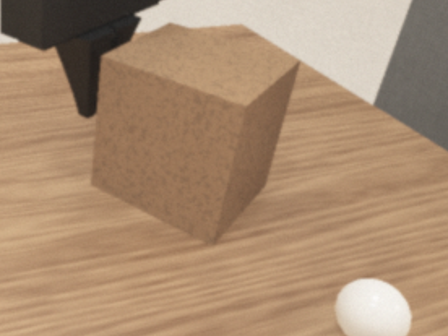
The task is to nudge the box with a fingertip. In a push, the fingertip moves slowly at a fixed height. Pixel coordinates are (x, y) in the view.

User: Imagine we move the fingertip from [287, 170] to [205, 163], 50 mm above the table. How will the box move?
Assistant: It slides, and turns clockwise by about 20° (seen from above).
